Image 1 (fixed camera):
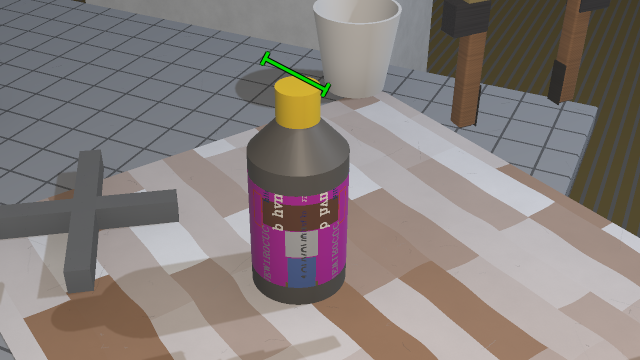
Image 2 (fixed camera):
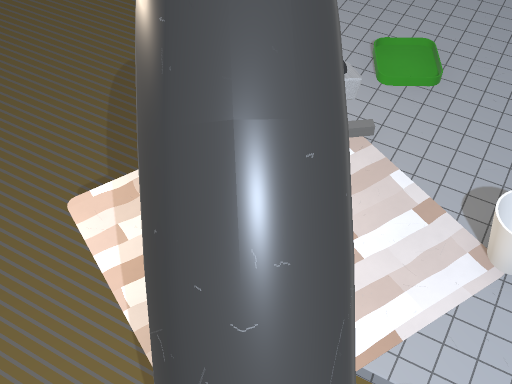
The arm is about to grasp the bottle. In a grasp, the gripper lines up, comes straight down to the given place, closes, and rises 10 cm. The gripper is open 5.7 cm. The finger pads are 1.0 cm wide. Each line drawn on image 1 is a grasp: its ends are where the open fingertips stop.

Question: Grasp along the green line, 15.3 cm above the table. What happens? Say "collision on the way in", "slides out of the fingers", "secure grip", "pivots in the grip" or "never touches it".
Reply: never touches it
